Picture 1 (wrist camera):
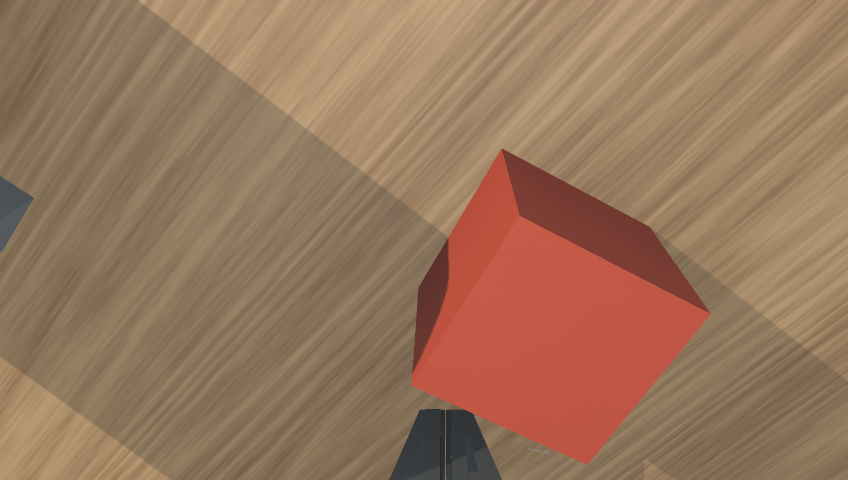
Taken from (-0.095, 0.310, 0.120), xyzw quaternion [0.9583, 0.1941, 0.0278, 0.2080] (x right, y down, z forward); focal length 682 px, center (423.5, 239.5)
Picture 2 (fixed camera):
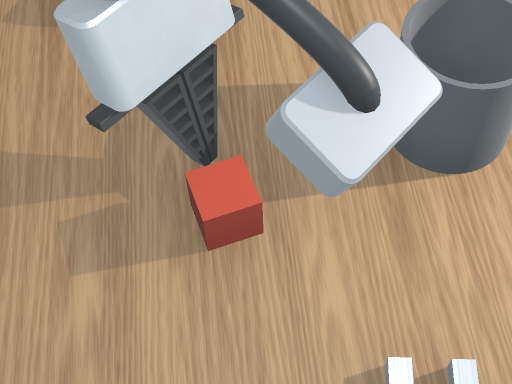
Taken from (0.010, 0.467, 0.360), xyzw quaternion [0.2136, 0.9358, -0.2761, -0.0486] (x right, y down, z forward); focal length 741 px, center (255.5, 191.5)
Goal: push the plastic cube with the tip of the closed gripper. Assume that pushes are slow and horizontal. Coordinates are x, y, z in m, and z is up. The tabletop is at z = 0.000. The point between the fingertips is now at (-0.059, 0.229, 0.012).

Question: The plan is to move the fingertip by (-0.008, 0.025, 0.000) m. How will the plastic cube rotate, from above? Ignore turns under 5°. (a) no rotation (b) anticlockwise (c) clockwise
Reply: c
